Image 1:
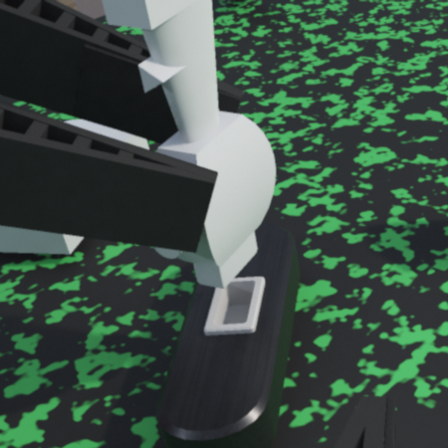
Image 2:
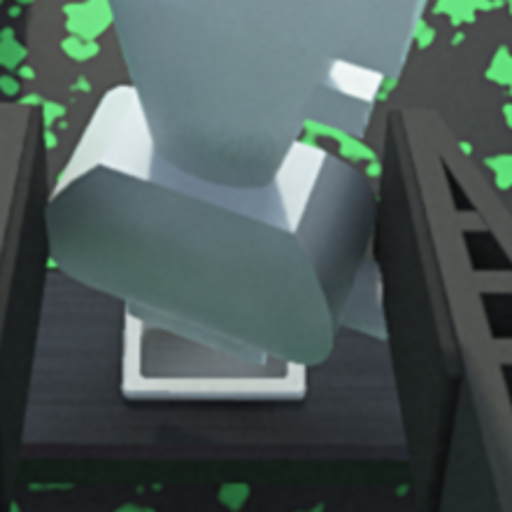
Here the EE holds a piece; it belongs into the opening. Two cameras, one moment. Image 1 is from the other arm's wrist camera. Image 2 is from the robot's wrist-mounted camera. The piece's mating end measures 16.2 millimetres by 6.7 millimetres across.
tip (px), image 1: (228, 267)
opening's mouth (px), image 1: (234, 301)
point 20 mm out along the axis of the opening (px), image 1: (217, 227)
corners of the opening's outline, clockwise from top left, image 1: (223, 282), (255, 280), (246, 323), (212, 325)
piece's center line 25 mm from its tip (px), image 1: (208, 169)
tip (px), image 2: (204, 315)
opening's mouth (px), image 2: (214, 346)
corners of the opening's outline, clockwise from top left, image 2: (140, 314), (287, 314), (289, 379), (138, 378)
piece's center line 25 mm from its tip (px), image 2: (210, 205)
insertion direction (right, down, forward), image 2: [0.00, 0.56, 0.83]
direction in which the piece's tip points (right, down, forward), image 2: [-0.02, 0.59, 0.81]
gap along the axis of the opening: 8.9 mm
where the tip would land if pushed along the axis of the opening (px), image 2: (205, 345)
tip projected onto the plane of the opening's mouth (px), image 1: (236, 299)
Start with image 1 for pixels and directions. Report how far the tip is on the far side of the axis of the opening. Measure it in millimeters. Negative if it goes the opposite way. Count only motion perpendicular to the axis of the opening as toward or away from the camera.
1.0
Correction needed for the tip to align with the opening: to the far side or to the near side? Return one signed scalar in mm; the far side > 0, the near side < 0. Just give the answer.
-1.0
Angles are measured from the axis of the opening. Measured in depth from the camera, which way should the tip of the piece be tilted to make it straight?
Toward the camera
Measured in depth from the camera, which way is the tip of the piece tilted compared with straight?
Away from the camera
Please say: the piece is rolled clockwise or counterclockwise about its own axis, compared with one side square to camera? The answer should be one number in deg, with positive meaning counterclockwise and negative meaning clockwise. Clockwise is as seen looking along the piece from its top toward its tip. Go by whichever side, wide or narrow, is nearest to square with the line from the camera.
-36
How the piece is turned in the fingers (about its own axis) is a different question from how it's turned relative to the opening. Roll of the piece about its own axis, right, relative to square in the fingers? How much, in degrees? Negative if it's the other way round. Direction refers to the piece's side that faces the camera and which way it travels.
-21
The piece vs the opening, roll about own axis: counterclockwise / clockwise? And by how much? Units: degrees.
21° clockwise
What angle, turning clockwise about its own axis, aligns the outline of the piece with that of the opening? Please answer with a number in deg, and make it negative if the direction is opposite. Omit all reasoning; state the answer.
-21
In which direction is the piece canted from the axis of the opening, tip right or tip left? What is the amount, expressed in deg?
1° left
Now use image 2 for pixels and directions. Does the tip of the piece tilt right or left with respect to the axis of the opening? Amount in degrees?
2° left
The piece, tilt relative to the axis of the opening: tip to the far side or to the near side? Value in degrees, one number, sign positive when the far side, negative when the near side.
-2
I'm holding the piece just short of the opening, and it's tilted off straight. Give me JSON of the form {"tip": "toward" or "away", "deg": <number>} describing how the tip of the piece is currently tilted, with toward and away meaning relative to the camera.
{"tip": "toward", "deg": 2}
